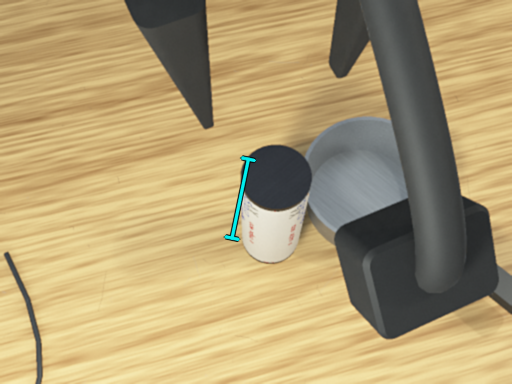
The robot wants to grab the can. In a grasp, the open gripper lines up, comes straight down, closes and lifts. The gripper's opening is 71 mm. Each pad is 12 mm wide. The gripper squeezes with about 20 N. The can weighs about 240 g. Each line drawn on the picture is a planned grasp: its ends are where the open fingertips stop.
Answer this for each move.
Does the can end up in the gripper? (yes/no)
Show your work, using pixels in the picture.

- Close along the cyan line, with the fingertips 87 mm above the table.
Open fingertips: (232, 238) and (248, 159)
Way in: clear.
The fingers overlap it by 47 mm from their tips.
They meet a corner or a slope.
That's too steep for friction to hold.
Answer: no
